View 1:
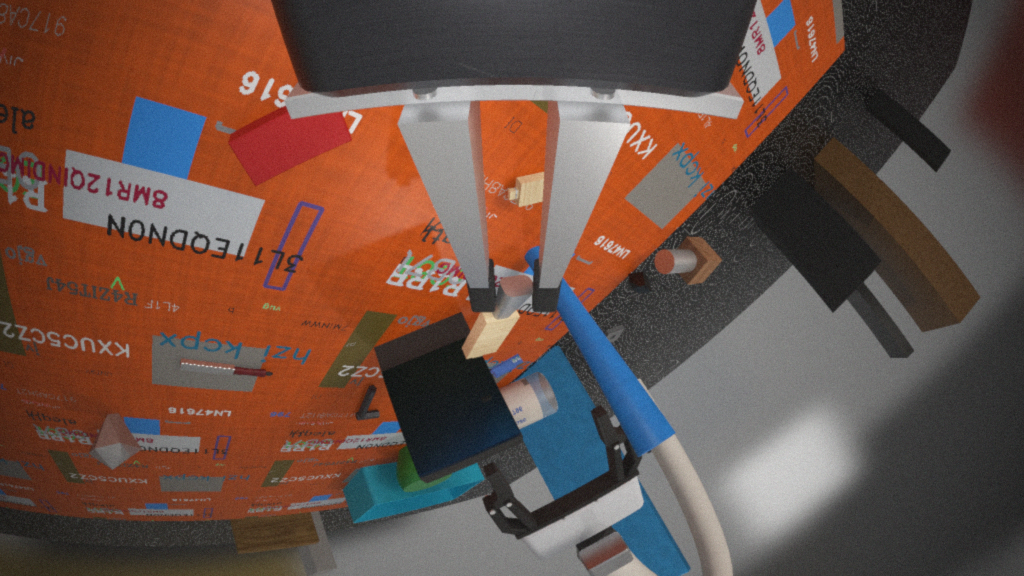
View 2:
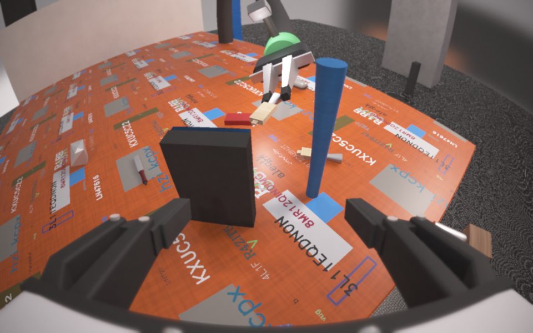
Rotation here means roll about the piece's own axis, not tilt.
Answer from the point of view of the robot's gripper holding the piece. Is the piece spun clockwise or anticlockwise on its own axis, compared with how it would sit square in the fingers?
anticlockwise
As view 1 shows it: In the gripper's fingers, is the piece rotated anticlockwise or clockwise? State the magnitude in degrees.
25° anticlockwise
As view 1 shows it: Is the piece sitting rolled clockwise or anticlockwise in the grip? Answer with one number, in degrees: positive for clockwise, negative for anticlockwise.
-25
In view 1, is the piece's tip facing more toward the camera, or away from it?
away
